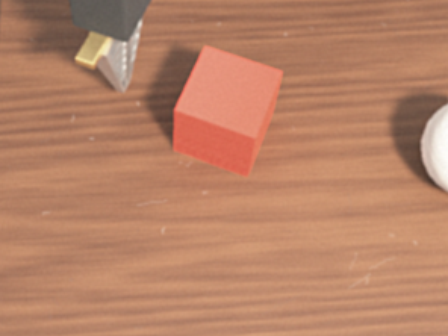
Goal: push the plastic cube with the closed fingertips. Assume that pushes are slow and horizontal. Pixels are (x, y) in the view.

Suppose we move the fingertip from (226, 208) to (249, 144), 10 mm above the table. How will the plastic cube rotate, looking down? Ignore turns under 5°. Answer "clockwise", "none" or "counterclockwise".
counterclockwise

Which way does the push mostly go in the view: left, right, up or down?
up
